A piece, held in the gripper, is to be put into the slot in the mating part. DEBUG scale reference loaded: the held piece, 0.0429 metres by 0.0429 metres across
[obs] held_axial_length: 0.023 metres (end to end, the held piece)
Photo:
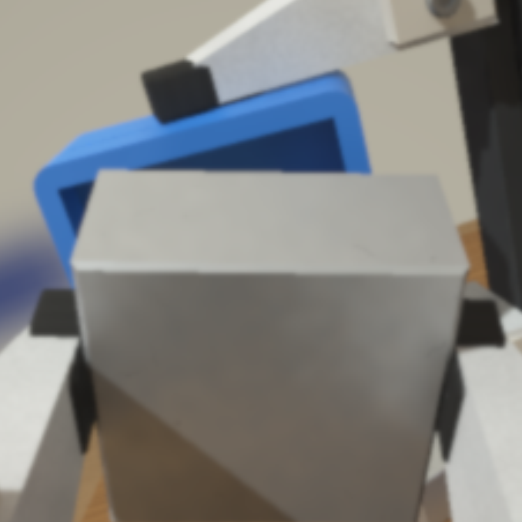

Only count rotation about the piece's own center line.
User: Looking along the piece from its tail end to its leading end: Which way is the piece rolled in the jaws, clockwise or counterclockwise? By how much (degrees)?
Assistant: 0°
